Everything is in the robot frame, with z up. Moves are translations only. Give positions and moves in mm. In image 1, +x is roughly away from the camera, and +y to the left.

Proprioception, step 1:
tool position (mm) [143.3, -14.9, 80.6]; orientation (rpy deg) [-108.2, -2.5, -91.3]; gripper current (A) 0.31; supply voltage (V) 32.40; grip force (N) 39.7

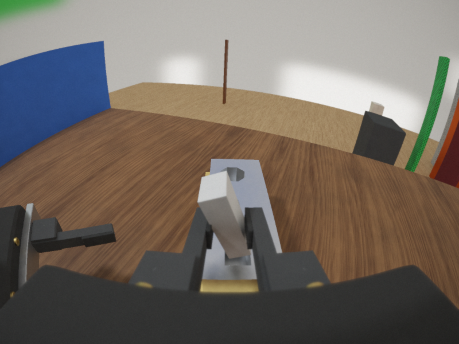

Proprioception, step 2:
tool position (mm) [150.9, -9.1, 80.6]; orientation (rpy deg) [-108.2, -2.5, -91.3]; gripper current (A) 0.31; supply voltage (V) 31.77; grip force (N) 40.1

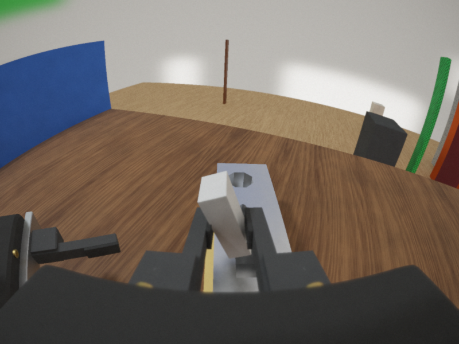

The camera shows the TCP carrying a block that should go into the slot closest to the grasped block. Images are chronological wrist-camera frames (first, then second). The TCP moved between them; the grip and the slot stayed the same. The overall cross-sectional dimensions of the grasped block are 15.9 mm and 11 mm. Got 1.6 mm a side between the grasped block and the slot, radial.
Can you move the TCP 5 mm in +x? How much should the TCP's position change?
[5.0, 0.0, 0.0]
